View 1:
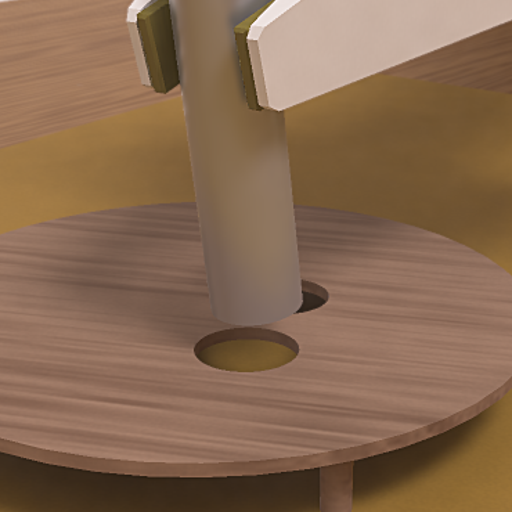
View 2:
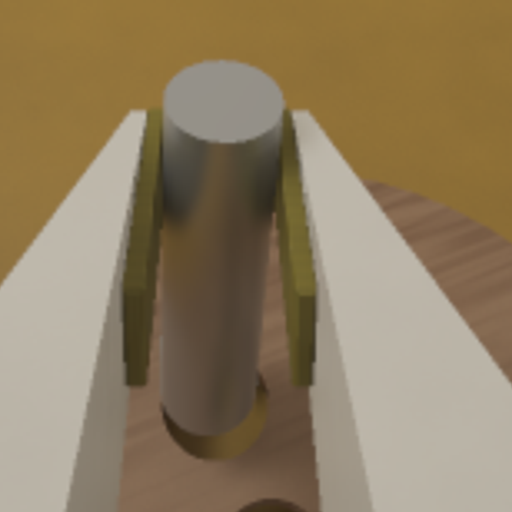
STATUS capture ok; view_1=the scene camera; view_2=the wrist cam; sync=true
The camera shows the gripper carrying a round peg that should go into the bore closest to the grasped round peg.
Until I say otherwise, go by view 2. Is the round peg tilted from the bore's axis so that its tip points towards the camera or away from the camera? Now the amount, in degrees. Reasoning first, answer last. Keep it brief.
If it were straight, the round peg would be seen about 26° from end-on
It's seen about 32° from end-on
Its tail end leans 32 - 26 = 6° away from the camera, so its tip points towards the camera
So: towards, 6°

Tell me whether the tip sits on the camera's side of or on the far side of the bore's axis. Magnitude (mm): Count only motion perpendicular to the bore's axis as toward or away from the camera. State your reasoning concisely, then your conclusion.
View 2: tip at (208, 385), bore at (214, 400)
View 1: tip at (256, 303), bore at (246, 348)
Let g be the gap along the axis, d the offset away from view 2's camera, and s the offset to the right in view 2
s ≈ -1.1 mm
In view 2 it looks 2.0 mm out along the axis: 0.42 g + 0.91 d + 0.01 s = 2.0
In view 1 it looks 7.6 mm out along the axis: 0.91 g - 0.34 d + 0.24 s = 7.6
Solving: g = 8.1 mm, d = -1.5 mm
So: camera's side, 1.5 mm

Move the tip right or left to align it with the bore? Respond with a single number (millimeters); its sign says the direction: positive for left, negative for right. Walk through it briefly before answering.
Tip at (208, 385), bore at (214, 400)
Gap along the axis ≈ 8.1 mm
Pushed straight in, it lands at (208, 410)
Its miss has a component of 6.6 px left
Scale that way ≈ 6.02 px/mm
Offset = 6.6 / 6.02 = 1.1 mm
So: -1.1

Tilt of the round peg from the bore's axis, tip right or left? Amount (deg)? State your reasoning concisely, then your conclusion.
Tip at (208, 385)
50 mm back along its center line: (221, 150)
If it were straight, that would be at (205, 184)
The difference has a component of 16.3 px right
At about 7.66 px/mm, that's 16.3 / 7.66 = 2.1 mm
Its tail end leans asin(2.1 / 50) = 2° that way, so its tip points left
So: left, 2°

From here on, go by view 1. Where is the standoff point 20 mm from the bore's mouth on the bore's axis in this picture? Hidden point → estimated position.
(245, 238)

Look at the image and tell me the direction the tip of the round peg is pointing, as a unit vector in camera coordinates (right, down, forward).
[0.08, 0.89, 0.45]

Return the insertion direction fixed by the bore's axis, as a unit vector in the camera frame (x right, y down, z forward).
[-0.02, 0.93, 0.38]

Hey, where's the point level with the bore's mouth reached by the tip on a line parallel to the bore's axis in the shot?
(257, 347)
